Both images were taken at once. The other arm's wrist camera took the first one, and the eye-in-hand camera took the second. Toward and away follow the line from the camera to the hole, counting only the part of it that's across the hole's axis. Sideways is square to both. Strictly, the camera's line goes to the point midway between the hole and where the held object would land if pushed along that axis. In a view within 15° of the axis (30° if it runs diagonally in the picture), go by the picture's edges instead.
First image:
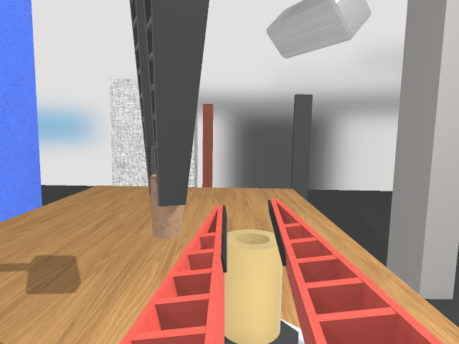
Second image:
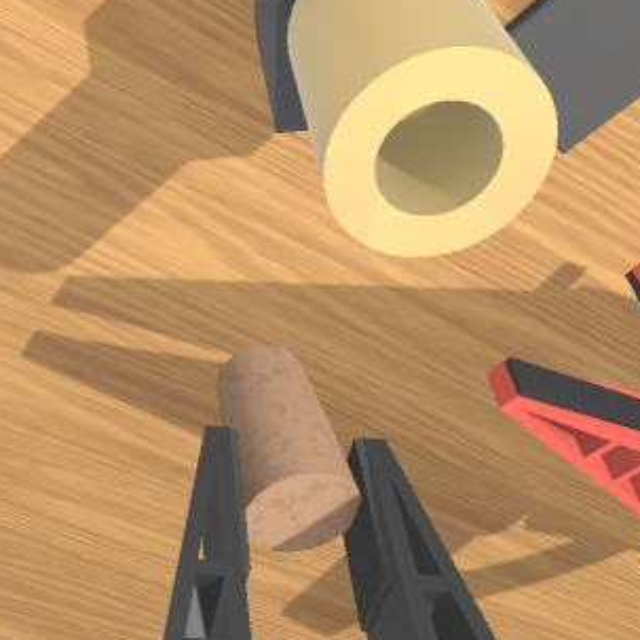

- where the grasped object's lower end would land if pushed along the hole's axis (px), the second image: (257, 369)
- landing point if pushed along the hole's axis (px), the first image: (167, 236)
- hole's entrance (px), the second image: (438, 160)
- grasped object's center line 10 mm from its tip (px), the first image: (167, 212)
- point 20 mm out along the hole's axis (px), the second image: (478, 247)

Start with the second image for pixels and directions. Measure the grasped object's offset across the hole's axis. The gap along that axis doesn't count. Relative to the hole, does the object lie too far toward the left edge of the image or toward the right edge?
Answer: It lies too far toward the left edge.

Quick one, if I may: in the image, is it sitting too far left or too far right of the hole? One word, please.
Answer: left
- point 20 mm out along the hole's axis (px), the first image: (253, 196)
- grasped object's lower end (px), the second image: (258, 378)

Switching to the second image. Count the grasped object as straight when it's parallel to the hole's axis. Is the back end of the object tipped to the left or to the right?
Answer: right

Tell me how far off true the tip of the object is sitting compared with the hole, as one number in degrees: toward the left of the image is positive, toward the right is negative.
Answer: 7°

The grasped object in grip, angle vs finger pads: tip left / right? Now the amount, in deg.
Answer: left, 8°

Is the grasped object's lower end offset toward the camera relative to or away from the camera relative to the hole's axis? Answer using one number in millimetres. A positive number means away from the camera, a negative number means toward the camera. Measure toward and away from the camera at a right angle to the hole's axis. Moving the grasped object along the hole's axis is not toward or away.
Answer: 25.9
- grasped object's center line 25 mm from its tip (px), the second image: (298, 503)

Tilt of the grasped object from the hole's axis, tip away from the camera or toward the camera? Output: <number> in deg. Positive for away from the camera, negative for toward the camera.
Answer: -3

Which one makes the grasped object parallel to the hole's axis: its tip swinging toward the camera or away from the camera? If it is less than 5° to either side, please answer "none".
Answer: none
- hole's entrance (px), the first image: (252, 238)
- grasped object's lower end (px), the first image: (167, 232)
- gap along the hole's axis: 2.1 mm
